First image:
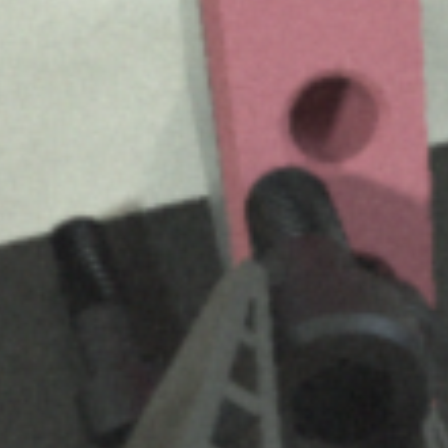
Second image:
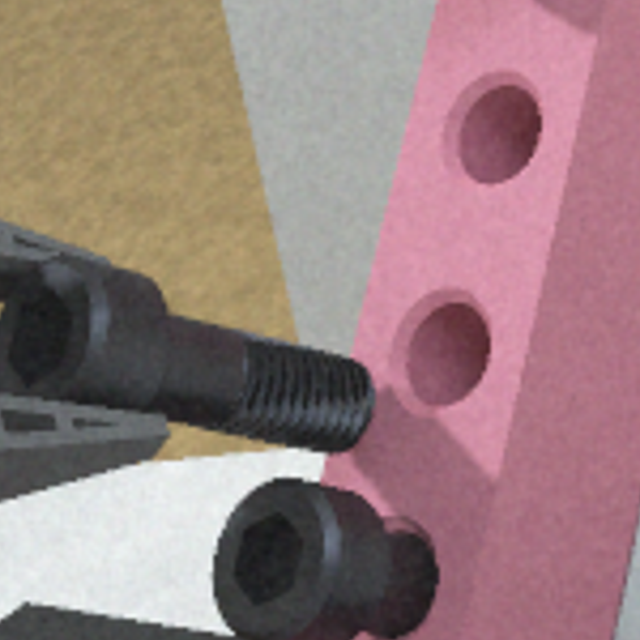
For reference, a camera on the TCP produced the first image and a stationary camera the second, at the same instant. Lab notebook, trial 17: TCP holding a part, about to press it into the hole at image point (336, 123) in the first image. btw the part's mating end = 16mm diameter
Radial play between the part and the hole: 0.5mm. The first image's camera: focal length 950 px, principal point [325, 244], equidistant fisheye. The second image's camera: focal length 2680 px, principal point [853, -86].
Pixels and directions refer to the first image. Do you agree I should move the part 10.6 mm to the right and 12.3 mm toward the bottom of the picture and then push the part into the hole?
Not yet. That move goes the wrong way. Tilt the part's back end 4° to the right and 2° toward the top of the picture, pivoting on its tip. Shift the part 10.6 mm to the right and 12.3 mm toward the top of the picture. Then slide it straight in.

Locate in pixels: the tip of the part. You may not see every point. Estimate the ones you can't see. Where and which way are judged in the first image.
[287, 204]

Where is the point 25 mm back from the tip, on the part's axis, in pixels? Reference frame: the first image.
[305, 270]

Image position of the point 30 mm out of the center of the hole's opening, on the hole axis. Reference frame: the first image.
[381, 181]

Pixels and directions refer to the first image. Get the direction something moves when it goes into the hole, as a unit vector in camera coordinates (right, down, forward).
[-0.22, -0.41, 0.88]

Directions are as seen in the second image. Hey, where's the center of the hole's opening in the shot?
[440, 352]

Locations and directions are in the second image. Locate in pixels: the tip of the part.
[342, 406]

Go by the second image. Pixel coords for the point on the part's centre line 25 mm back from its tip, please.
[224, 380]

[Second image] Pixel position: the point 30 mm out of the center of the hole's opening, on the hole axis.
[316, 312]

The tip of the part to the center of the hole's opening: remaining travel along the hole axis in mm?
6.7 mm

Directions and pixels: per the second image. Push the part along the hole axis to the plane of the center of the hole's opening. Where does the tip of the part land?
[369, 414]

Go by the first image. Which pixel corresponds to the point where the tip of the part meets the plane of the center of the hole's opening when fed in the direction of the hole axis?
[280, 191]

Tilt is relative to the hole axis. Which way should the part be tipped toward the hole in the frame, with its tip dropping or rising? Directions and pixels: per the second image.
dropping
